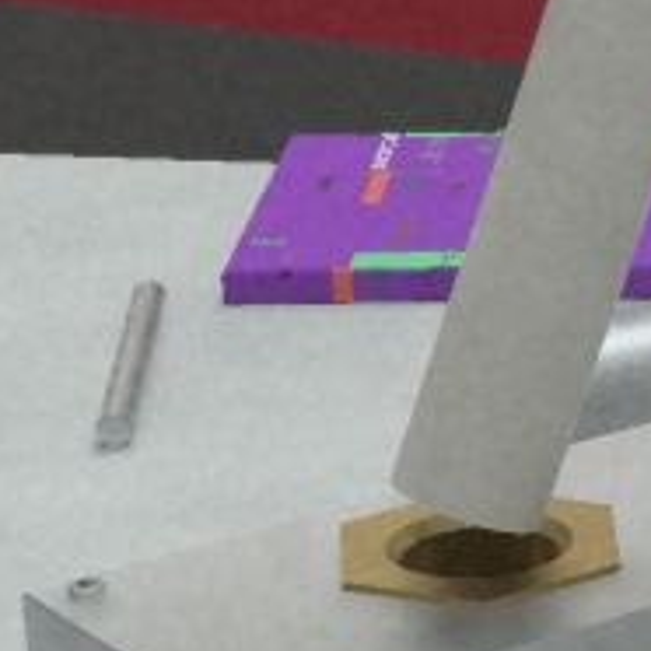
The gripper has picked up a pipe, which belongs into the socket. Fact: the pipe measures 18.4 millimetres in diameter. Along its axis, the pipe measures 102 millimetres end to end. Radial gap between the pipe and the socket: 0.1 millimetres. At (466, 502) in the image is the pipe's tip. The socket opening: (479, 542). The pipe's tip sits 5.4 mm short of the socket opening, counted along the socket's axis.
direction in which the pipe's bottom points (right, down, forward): [-0.33, 0.93, 0.17]
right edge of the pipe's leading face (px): (541, 524)
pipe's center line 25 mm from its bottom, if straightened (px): (453, 299)
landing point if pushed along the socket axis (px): (468, 545)
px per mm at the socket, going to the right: 8.6
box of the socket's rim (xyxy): [399, 513, 558, 572]
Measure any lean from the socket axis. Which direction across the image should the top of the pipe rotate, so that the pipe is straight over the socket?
Left
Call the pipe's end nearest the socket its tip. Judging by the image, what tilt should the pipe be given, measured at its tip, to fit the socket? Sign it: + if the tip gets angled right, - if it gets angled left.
21°
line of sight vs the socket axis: 68 deg
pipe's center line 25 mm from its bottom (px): (532, 302)
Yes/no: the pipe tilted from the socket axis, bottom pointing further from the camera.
no
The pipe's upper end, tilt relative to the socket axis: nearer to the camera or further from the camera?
further
